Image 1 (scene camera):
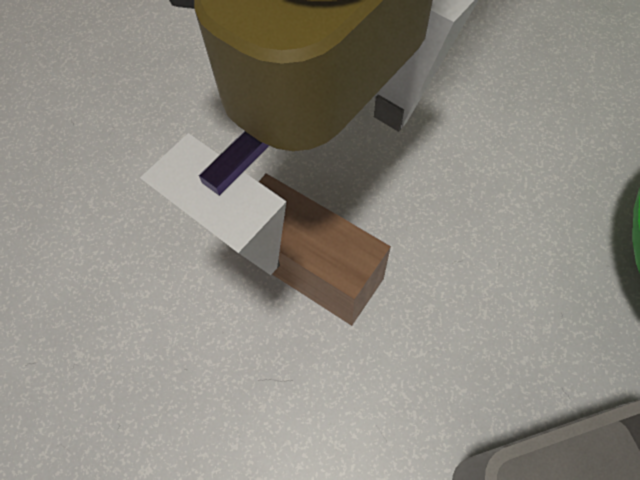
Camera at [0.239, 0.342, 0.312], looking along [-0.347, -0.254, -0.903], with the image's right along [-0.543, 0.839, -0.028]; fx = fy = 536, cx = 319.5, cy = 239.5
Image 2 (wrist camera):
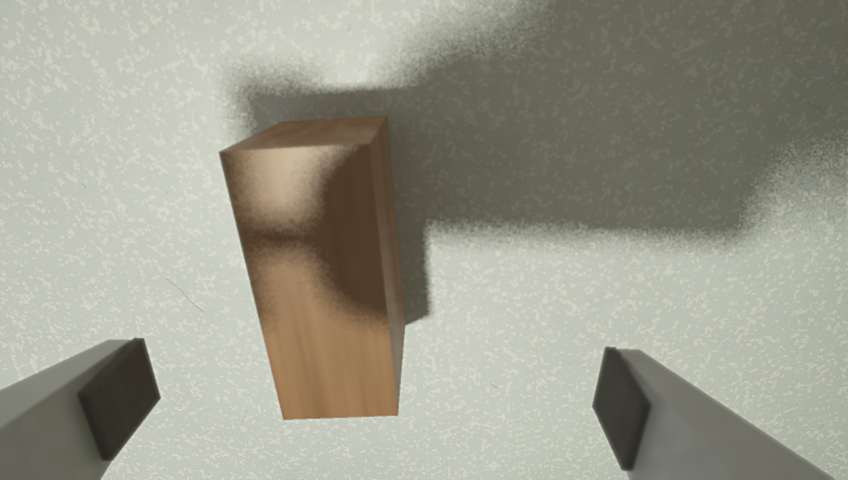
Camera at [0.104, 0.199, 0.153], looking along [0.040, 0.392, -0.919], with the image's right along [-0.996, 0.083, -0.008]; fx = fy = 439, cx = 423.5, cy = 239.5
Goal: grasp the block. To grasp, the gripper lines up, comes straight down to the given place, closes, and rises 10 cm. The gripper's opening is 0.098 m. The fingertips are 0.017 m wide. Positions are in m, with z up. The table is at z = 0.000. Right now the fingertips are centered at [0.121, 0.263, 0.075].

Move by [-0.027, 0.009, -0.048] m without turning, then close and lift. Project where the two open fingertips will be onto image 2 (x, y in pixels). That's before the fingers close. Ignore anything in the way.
[326, 286] and [626, 292]

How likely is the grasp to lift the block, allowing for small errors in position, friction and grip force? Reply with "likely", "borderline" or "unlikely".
unlikely
